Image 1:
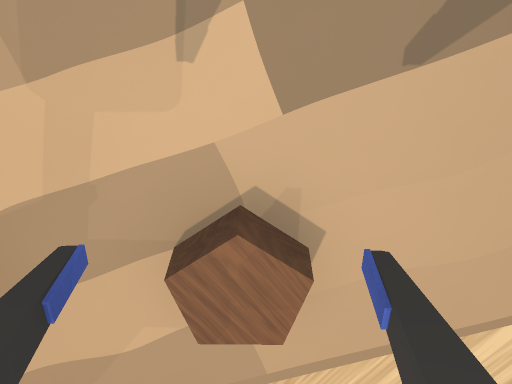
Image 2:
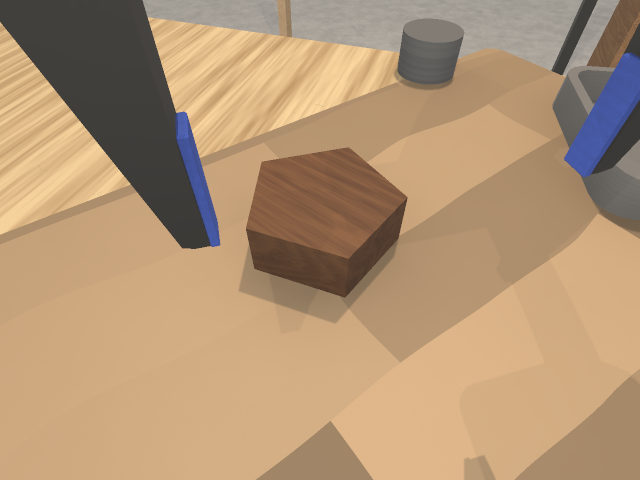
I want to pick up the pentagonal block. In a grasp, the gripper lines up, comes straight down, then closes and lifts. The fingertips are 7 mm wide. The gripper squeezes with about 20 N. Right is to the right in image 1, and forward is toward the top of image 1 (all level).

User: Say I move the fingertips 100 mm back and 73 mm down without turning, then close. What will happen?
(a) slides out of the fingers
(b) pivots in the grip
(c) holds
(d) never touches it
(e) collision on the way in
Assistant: c

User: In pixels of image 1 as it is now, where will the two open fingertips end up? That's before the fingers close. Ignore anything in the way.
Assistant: (165, 324) and (314, 326)
